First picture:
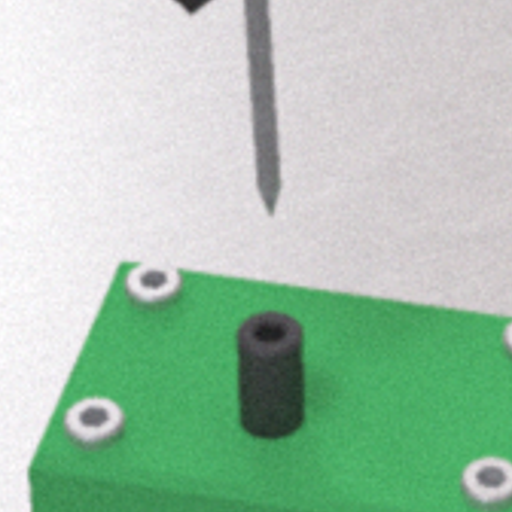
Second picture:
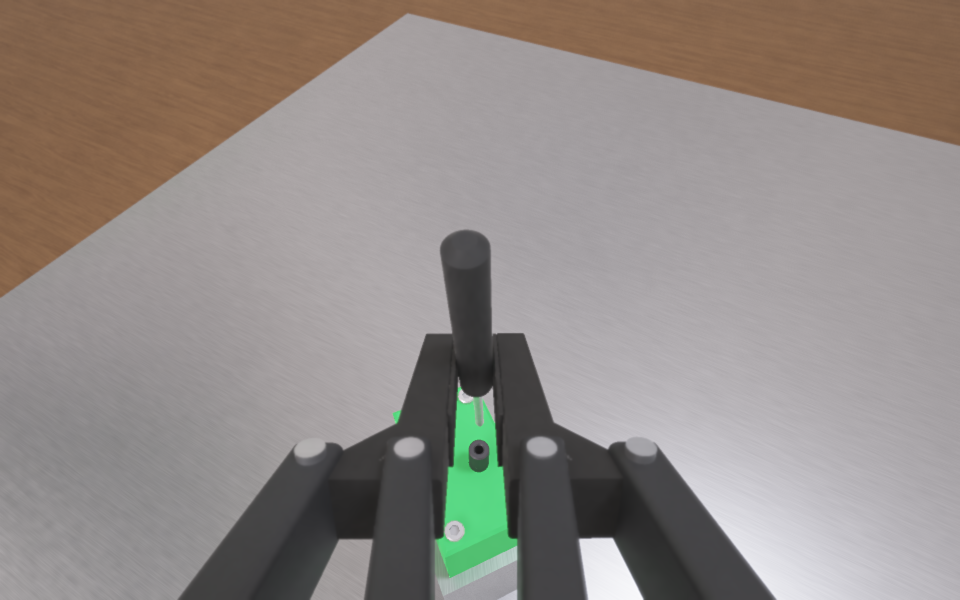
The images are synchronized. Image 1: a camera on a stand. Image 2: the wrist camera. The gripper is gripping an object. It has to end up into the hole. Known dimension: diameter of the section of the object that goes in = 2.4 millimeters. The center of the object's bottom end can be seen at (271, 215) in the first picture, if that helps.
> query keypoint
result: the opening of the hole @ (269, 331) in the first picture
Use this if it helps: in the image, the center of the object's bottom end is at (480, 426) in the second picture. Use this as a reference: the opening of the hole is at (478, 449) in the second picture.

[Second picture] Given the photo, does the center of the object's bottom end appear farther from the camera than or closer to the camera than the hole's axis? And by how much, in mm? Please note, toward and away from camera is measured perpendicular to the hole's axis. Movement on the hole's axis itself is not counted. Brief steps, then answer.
The second picture: bottom at (480, 426), hole at (478, 449)
The first picture: bottom at (271, 215), hole at (269, 331)
Let g be the gap along the axis, d the offset away from the second picture's camera, and s the offset to the right in the second picture
s ≈ 0.3 mm
In the second picture it looks 6.5 mm out along the axis: 0.37 g + 0.93 d = 6.5
In the first picture it looks 11.2 mm out along the axis: 0.74 g - 0.43 d - 0.51 s = 11.2
Solving: g = 15.8 mm, d = 0.7 mm
Answer: 0.7 mm farther
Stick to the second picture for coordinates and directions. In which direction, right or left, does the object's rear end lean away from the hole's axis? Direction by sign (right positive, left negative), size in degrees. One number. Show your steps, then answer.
Bottom at (480, 426)
50 mm back along its center line: (473, 344)
If it were straight, that would be at (481, 329)
The difference has a component of 7.9 px left
At about 4.66 px/mm, that's 7.9 / 4.66 = 1.7 mm
Its rear end leans asin(1.7 / 50) = 2° that way, so its bottom points right
Answer: -2
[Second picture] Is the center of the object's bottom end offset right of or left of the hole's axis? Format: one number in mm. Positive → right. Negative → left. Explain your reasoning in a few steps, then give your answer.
Bottom at (480, 426), hole at (478, 449)
Gap along the axis ≈ 15.7 mm
Pushed straight in, it lands at (479, 446)
Its miss has a component of 0.8 px right
Scale that way ≈ 3.11 px/mm
Offset = 0.8 / 3.11 = 0.3 mm
Answer: +0.3
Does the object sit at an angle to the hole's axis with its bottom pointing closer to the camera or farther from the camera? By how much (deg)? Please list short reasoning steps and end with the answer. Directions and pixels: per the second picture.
If it were straight, the object would be seen about 24° from end-on
It's seen about 20° from end-on
Its rear end leans 24 - 20 = 4° closer to the camera, so its bottom points farther from the camera
Answer: 4° farther
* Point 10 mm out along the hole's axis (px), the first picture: (268, 255)
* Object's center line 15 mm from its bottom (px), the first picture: (262, 88)
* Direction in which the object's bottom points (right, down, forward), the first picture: [0.01, 0.88, 0.48]
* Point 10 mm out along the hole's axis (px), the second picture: (479, 436)
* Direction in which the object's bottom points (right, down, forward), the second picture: [0.04, 0.55, 0.84]
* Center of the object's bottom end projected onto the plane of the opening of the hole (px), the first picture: (274, 335)
